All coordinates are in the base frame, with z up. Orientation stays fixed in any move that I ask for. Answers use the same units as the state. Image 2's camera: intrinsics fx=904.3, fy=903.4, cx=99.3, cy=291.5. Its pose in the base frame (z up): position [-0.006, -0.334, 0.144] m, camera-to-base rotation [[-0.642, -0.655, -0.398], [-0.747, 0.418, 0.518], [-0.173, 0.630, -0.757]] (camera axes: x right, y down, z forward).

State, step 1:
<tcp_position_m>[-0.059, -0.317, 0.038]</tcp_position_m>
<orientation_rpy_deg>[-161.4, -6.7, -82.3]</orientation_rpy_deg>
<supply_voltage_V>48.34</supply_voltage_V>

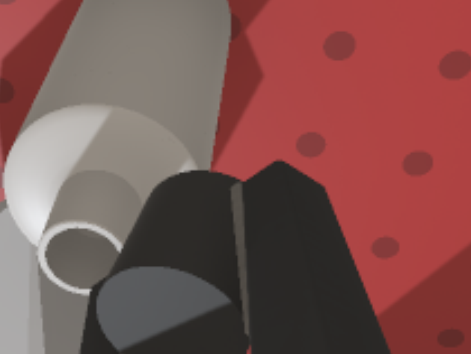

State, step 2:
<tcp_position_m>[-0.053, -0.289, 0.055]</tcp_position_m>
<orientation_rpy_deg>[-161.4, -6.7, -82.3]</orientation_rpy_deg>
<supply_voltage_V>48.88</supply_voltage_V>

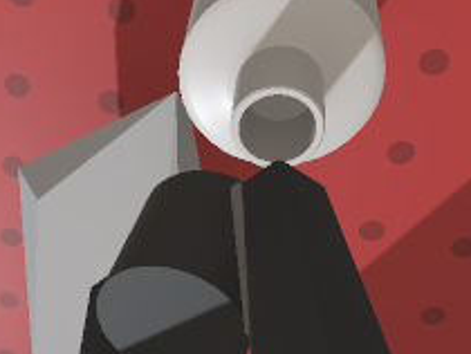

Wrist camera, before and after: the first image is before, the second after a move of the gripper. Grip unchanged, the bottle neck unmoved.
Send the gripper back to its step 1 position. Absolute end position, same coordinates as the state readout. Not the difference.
[-0.059, -0.317, 0.038]

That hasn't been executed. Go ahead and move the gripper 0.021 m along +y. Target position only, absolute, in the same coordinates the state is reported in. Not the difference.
[-0.053, -0.268, 0.055]

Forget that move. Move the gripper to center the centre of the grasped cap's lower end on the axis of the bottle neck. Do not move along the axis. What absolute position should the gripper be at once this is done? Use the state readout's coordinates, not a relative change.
[-0.056, -0.296, 0.055]
